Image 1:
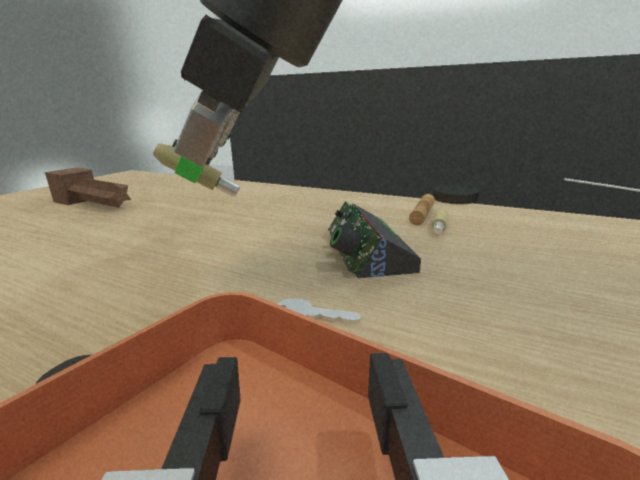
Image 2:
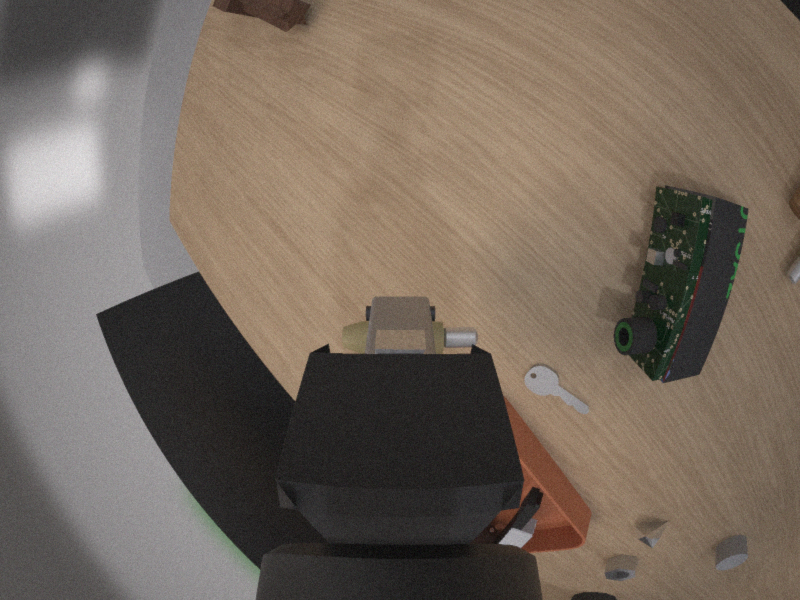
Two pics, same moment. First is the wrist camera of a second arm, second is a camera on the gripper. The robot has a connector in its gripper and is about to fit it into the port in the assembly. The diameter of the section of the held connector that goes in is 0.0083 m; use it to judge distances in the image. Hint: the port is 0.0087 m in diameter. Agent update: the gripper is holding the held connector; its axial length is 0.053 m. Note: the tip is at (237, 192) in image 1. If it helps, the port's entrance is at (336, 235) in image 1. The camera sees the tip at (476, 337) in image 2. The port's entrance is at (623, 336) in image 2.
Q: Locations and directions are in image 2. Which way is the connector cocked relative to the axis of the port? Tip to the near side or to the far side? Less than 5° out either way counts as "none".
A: none
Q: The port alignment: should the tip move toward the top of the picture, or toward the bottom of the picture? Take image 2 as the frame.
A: down
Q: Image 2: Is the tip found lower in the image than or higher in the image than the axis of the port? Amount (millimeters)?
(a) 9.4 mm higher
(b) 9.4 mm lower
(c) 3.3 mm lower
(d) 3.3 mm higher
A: d
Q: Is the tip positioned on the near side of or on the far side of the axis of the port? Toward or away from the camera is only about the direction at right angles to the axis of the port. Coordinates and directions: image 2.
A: far side
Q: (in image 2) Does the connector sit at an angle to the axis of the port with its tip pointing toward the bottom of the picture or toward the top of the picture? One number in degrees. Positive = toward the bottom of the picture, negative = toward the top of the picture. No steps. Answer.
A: 1
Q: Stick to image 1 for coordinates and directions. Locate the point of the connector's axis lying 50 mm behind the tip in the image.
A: (161, 151)
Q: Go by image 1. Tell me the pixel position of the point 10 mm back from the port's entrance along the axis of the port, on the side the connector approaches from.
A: (323, 229)
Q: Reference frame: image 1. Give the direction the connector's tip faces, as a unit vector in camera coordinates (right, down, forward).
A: [0.85, 0.45, 0.28]
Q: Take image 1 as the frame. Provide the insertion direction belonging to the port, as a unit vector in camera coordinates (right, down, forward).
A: [0.85, 0.43, 0.30]
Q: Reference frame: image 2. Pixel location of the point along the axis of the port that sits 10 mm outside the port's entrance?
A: (607, 338)
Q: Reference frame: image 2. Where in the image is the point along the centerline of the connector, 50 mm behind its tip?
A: (351, 337)
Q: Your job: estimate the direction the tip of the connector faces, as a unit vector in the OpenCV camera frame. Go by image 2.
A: [1.00, 0.00, 0.00]
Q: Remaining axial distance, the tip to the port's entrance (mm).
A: 71.8 mm
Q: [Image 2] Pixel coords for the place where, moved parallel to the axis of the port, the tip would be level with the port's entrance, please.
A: (619, 330)
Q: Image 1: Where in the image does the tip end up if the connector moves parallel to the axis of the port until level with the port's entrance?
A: (332, 240)
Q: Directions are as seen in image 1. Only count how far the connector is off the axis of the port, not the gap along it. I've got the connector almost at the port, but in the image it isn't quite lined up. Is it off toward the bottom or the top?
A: bottom
